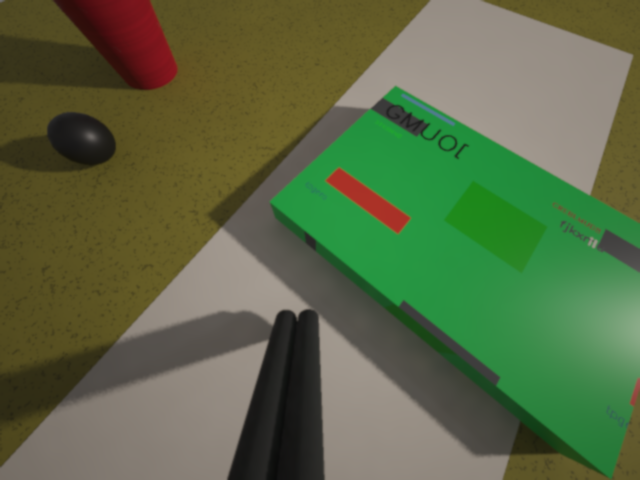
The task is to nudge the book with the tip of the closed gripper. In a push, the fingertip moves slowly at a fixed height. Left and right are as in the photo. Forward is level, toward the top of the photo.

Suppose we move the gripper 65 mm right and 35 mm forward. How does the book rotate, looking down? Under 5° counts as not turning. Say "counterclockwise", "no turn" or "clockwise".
no turn

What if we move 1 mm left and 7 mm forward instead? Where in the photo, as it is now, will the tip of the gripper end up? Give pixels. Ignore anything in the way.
(296, 309)

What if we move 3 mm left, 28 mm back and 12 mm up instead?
(287, 388)

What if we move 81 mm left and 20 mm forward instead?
(156, 287)

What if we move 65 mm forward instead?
(300, 217)
